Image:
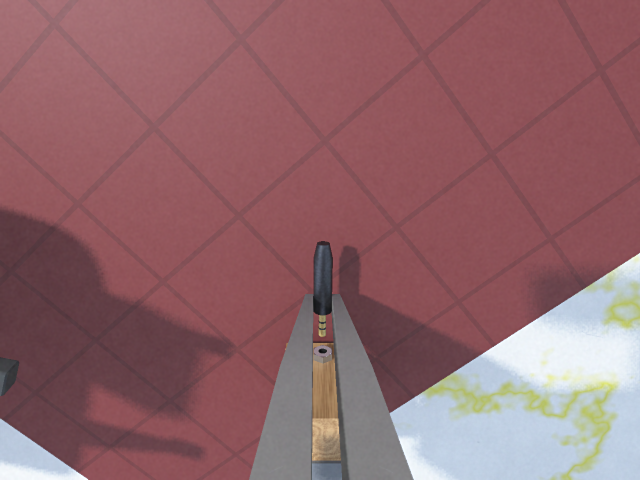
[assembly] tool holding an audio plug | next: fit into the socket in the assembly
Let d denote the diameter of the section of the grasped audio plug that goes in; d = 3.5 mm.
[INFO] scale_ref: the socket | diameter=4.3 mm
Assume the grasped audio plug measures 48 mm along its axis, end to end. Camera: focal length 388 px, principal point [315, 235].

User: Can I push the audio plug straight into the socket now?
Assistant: Yes. It's lined up and straight, so guide it straight in.
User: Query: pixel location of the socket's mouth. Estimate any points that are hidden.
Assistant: [322, 351]
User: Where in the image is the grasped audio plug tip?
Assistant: [322, 335]
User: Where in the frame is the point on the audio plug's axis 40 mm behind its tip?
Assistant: [323, 260]
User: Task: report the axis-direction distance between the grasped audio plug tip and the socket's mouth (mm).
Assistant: 9.0 mm
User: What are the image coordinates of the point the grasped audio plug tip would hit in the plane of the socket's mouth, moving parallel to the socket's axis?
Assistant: [322, 351]
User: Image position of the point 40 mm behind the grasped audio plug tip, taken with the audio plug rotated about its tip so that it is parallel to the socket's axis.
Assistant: [322, 260]
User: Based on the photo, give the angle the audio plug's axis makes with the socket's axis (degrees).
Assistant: 0°
